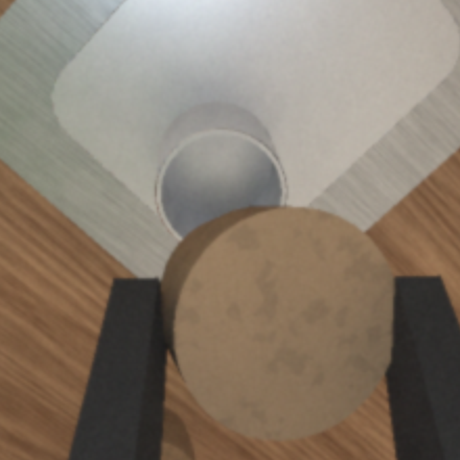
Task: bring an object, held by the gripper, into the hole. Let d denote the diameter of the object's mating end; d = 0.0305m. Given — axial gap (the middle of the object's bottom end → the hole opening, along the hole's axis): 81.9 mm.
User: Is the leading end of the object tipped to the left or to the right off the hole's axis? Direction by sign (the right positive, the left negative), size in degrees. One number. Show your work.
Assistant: Leading end at (235, 292)
20 mm back along its center line: (274, 317)
If it were straight, that would be at (244, 350)
The difference has a component of 34.9 px to the right
At about 6.96 px/mm, that's 34.9 / 6.96 = 5.0 mm
Its tail end leans asin(5.0 / 20) = 14° that way, so its leading end points to the left
So: -14
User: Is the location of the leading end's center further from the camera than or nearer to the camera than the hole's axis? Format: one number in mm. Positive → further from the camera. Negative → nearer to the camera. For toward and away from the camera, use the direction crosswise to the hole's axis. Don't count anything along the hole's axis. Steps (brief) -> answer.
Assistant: Leading end at (235, 292), hole at (221, 195)
Gap along the axis ≈ 81.9 mm
Pushed straight in, it lands at (215, 154)
Its miss has a component of 40.8 px nearer to the camera
Scale that way ≈ 3.88 px/mm
Offset = 40.8 / 3.88 = 10.5 mm
So: -10.5
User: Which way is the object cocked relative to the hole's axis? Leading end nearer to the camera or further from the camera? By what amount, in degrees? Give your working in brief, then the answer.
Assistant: Leading end at (235, 292)
20 mm back along its center line: (274, 317)
If it were straight, that would be at (244, 350)
The difference has a component of 25.2 px nearer to the camera
At about 6.15 px/mm, that's 25.2 / 6.15 = 4.1 mm
Its tail end leans asin(4.1 / 20) = 12° that way, so its leading end points further from the camera
So: Further, 12°
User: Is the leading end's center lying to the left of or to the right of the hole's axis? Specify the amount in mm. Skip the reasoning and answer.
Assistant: 0.0 mm
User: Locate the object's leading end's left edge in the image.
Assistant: (161, 308)
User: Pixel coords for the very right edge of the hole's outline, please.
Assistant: (281, 186)
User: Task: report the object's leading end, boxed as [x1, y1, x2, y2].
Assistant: [160, 215, 307, 366]
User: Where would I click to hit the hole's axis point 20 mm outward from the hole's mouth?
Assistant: (225, 222)
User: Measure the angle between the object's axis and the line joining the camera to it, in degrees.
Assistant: 19°
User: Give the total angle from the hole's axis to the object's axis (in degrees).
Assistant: 19°
